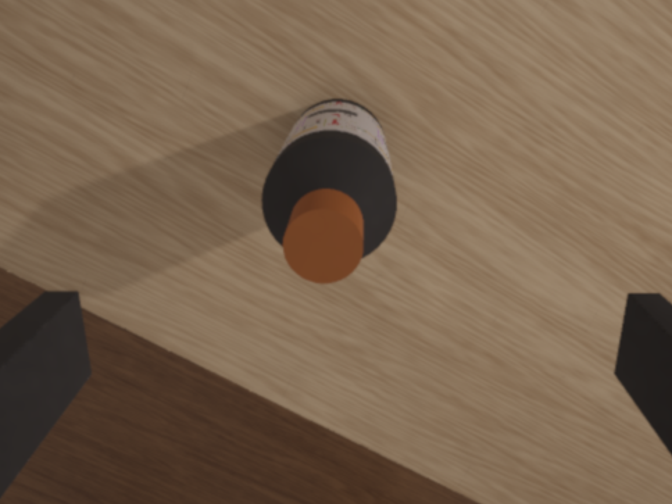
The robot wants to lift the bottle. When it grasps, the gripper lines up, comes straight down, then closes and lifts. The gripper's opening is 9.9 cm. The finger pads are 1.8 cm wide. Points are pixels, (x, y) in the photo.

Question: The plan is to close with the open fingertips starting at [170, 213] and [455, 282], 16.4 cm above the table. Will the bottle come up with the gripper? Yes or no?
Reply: No
